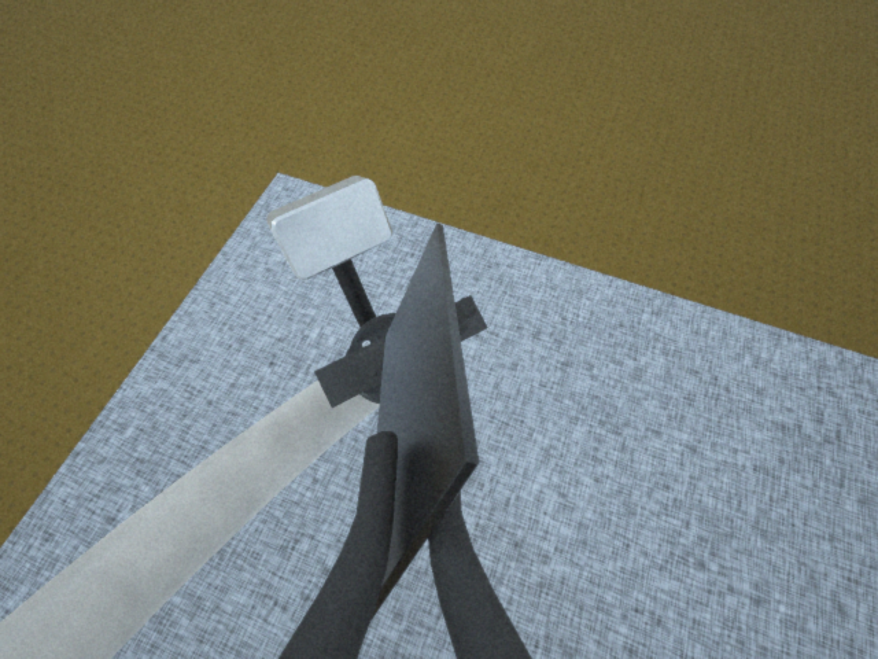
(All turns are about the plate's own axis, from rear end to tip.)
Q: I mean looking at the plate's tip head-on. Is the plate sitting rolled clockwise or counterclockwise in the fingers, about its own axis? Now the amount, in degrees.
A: 25° counterclockwise
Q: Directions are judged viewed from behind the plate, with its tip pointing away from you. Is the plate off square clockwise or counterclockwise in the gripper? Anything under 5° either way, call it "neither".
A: Clockwise
